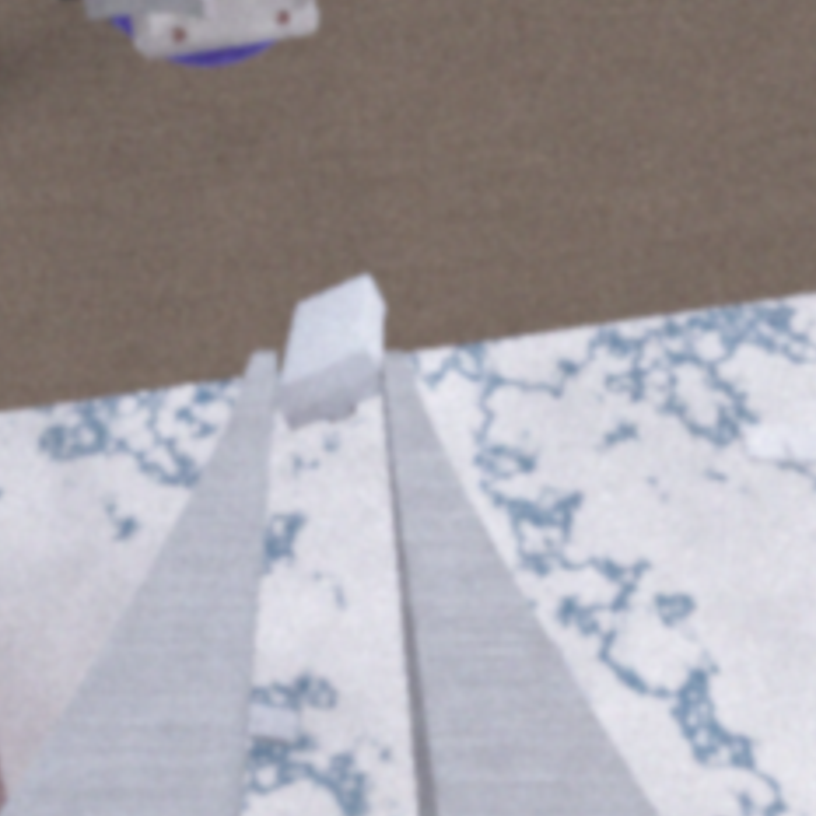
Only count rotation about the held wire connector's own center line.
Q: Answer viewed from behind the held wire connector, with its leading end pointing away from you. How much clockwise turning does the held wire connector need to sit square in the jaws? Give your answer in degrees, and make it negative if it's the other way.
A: 26

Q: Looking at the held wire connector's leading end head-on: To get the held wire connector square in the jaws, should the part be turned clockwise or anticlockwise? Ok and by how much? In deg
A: Anticlockwise, 26 degrees
